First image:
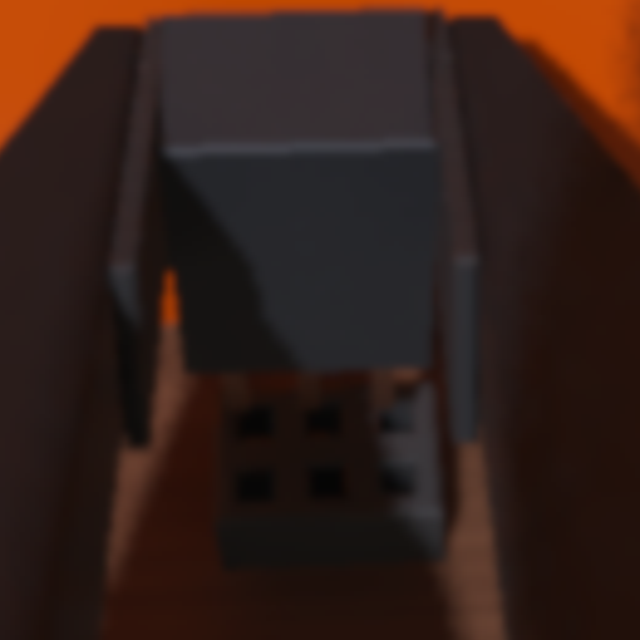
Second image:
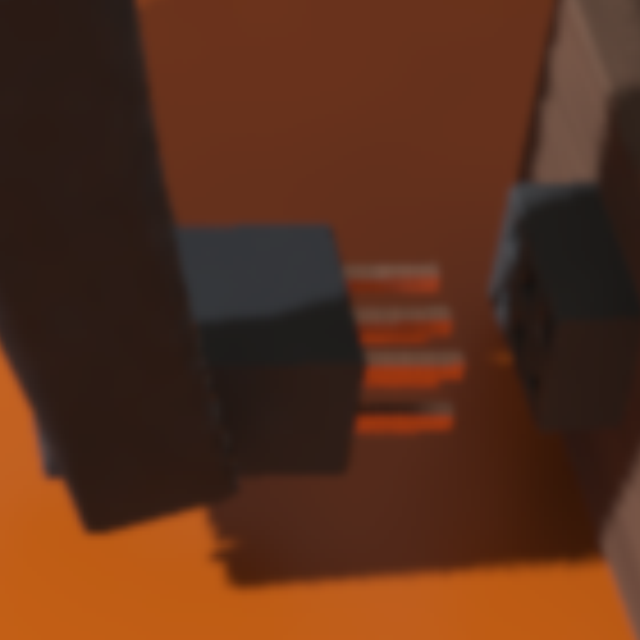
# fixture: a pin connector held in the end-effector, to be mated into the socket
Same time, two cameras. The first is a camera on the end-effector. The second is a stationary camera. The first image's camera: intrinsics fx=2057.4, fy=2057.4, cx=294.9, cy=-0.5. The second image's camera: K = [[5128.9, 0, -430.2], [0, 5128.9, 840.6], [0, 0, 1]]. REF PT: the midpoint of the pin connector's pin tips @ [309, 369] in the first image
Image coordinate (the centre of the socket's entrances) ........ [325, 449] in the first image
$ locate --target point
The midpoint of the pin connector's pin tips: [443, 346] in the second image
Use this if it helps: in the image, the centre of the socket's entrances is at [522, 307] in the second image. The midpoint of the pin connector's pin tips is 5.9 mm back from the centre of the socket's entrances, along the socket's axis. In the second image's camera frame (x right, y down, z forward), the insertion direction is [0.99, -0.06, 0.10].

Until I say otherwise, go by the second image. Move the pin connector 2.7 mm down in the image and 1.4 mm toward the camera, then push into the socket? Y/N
No. That move goes the wrong way. Move the pin connector 2.7 mm up in the image and 1.4 mm toward the camera. Then push it straight in.
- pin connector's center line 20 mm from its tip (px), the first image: [300, 193]
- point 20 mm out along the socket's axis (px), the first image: [305, 285]
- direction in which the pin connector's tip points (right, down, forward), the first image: [0.03, 0.69, 0.72]
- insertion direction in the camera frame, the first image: [0.08, 0.69, 0.72]
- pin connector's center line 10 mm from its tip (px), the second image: [313, 349]
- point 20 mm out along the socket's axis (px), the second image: [264, 319]
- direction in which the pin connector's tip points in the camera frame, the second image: [1.00, -0.02, 0.07]
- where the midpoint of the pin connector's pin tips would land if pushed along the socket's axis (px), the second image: [518, 343]
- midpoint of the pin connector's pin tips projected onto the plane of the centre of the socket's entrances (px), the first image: [315, 414]
